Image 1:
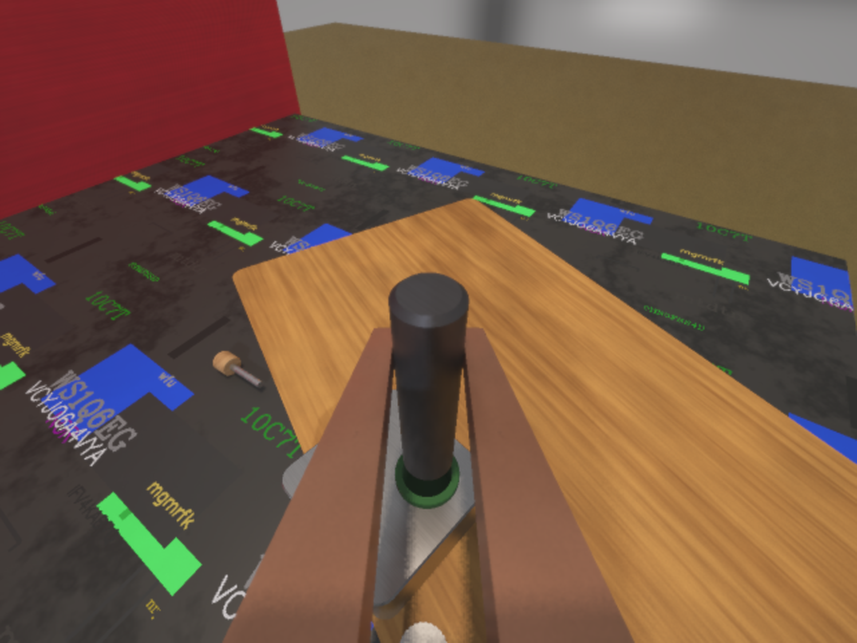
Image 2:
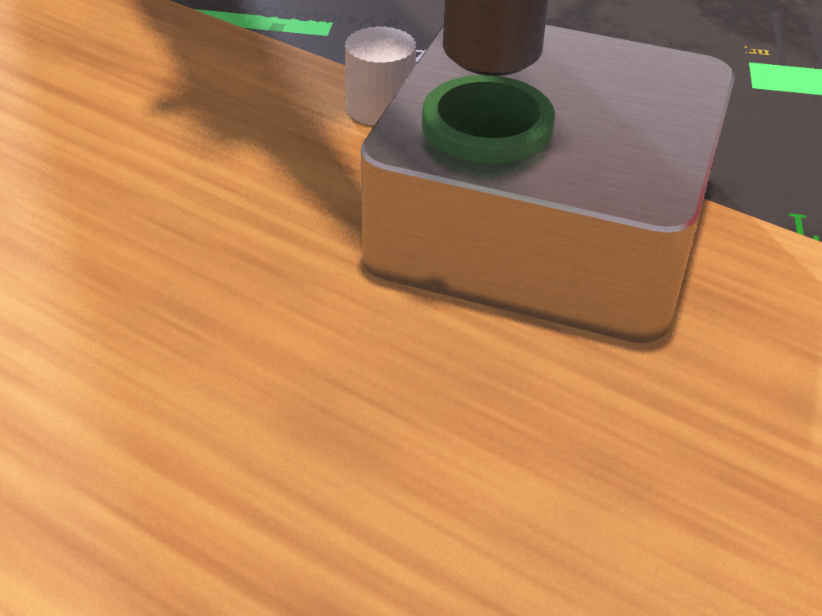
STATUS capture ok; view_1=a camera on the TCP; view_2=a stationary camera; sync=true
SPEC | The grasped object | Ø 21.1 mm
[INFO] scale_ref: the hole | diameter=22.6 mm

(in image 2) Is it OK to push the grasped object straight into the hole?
Yes. It's lined up and straight, so slide it straight in.
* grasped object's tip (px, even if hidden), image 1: (427, 457)
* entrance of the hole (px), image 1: (427, 471)
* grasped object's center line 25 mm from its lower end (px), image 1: (428, 427)
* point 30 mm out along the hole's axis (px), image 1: (427, 438)
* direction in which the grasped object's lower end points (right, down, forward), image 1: [0.00, 0.71, 0.71]
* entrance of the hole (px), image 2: (488, 108)
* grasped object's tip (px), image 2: (491, 54)
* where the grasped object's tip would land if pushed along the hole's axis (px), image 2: (487, 109)
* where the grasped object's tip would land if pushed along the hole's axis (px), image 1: (427, 471)
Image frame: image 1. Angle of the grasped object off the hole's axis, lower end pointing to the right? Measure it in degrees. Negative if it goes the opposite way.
0
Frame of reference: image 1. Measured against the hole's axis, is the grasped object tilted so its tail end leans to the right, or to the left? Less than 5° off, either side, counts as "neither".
neither
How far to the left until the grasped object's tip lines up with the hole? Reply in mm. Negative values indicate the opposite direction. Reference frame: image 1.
0.3
